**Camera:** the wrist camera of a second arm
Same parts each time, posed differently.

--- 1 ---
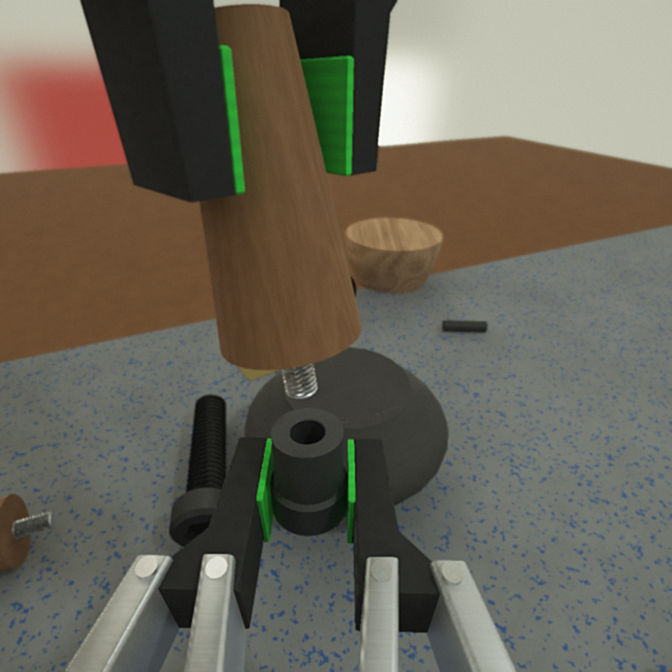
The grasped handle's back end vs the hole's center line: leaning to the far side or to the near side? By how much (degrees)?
5° to the far side

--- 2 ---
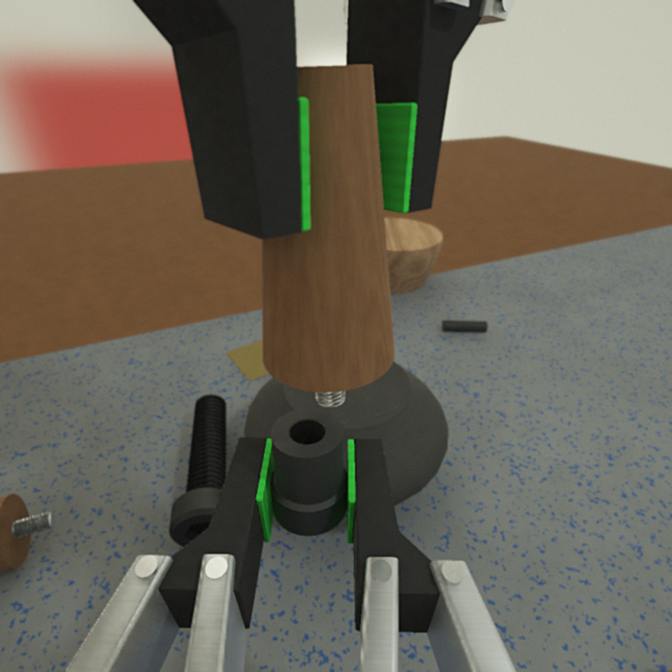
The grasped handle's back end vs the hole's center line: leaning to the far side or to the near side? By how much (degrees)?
2° to the near side

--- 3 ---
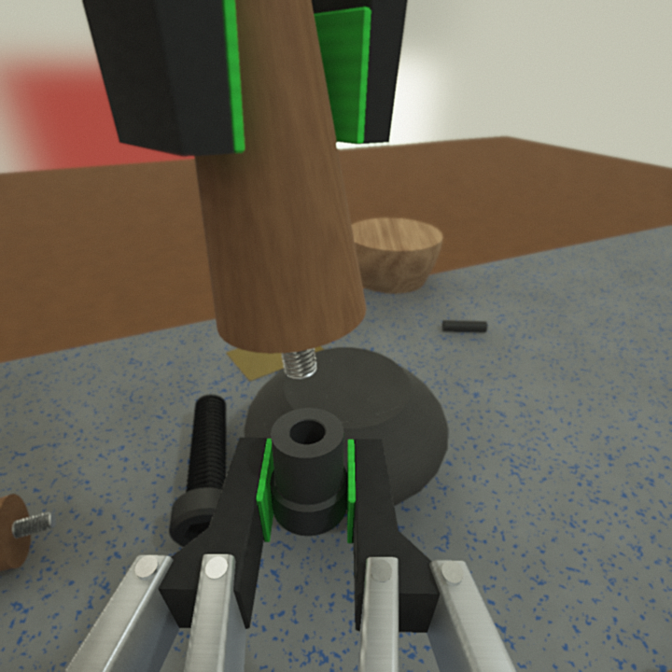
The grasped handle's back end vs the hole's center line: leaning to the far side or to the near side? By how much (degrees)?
1° to the near side

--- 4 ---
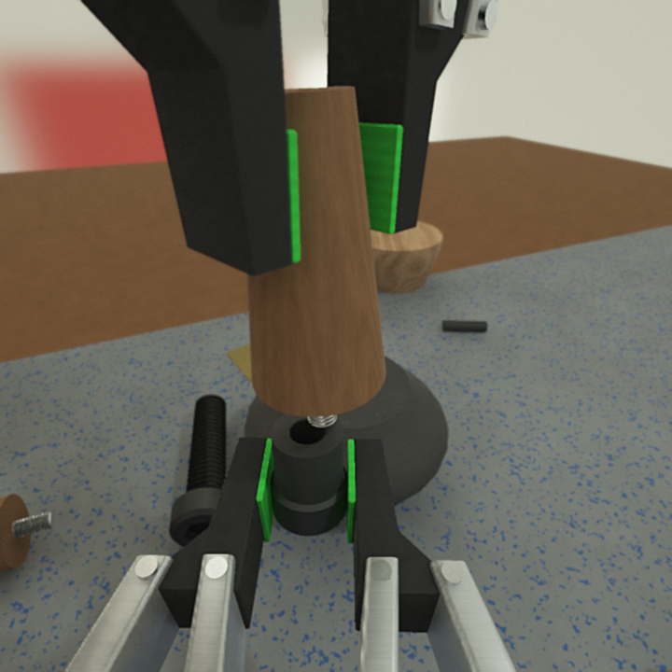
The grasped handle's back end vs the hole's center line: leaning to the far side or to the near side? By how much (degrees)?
2° to the near side

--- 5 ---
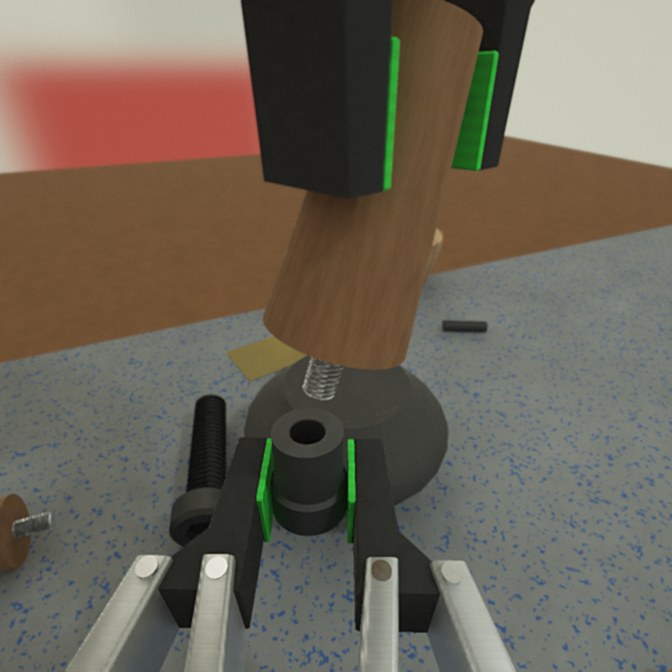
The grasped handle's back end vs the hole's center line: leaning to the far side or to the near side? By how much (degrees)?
7° to the far side

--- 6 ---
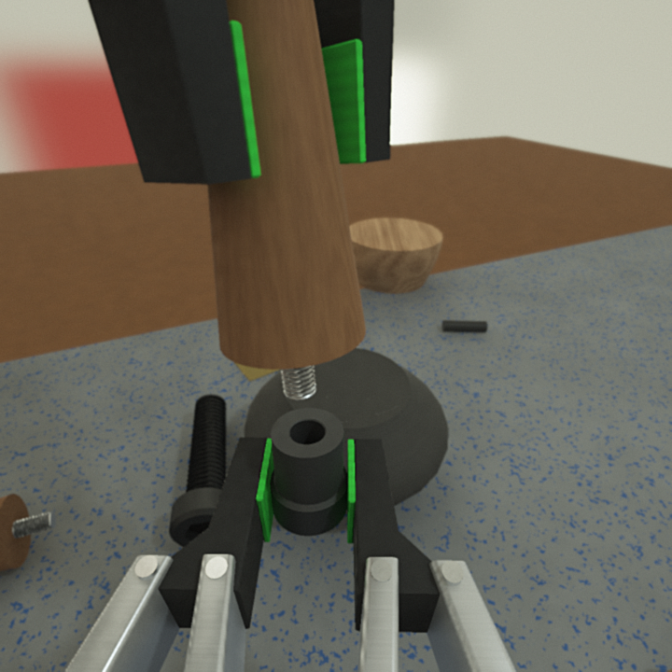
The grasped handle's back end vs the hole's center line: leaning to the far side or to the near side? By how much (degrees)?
5° to the far side

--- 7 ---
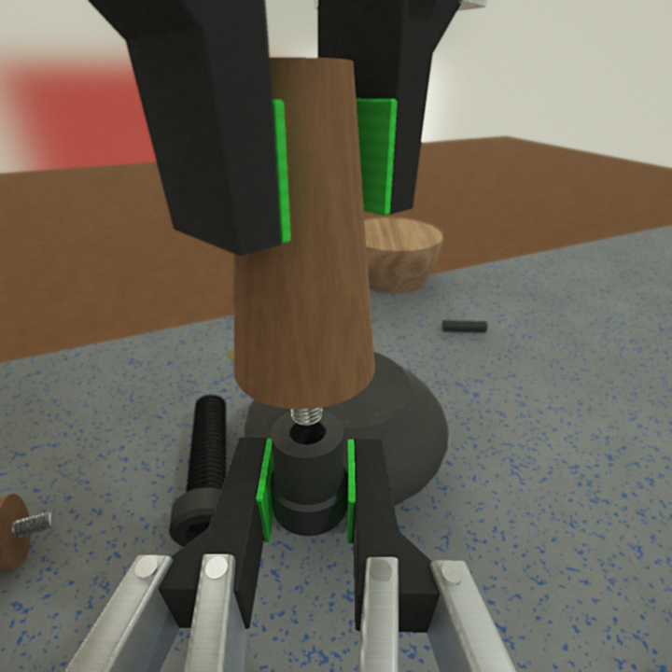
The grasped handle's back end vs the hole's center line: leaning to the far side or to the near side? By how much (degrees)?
0°

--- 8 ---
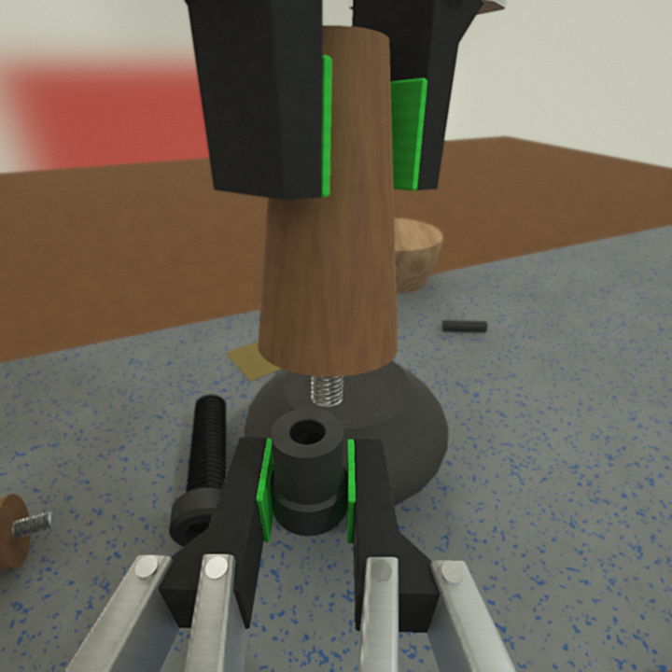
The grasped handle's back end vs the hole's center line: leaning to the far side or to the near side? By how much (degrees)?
6° to the far side
